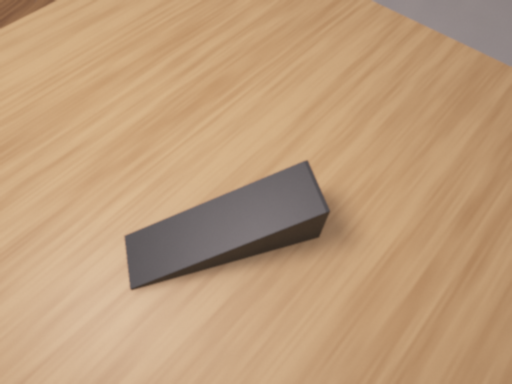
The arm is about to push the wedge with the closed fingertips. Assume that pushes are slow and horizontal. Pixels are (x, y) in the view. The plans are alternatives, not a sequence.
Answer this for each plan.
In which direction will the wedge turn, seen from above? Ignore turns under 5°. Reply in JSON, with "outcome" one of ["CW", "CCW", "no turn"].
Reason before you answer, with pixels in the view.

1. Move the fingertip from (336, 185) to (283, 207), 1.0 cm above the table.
Center of mass: (246, 222)
The line of the push goes through the center of mass.
That leaves almost no lever to turn it.
Answer: {"outcome": "no turn"}

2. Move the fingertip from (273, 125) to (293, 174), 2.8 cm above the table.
Center of mass: (246, 222)
Looking along the push, its line passes 2.8 cm left of the center of mass.
Pushing on the left turns it clockwise.
Answer: {"outcome": "CW"}

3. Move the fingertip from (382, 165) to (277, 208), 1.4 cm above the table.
Center of mass: (246, 222)
Looking along the push, its line passes 0.1 cm left of the center of mass.
That leaves almost no lever to turn it.
Answer: {"outcome": "no turn"}

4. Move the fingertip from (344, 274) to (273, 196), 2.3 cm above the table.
Center of mass: (246, 222)
Looking along the push, its line passes 1.7 cm right of the center of mass.
Pushing on the right turns it counterclockwise.
Answer: {"outcome": "CCW"}

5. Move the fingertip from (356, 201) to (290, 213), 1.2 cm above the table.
Center of mass: (246, 222)
The line of the push goes through the center of mass.
That leaves almost no lever to turn it.
Answer: {"outcome": "no turn"}

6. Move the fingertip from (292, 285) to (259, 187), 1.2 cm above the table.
Center of mass: (246, 222)
Looking along the push, its line passes 1.2 cm right of the center of mass.
Pushing on the right turns it counterclockwise.
Answer: {"outcome": "CCW"}

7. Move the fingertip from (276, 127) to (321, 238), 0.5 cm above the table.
Center of mass: (246, 222)
Looking along the push, its line passes 3.6 cm left of the center of mass.
Pushing on the left turns it clockwise.
Answer: {"outcome": "CW"}

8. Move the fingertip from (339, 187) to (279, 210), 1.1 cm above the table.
Center of mass: (246, 222)
The line of the push goes through the center of mass.
That leaves almost no lever to turn it.
Answer: {"outcome": "no turn"}
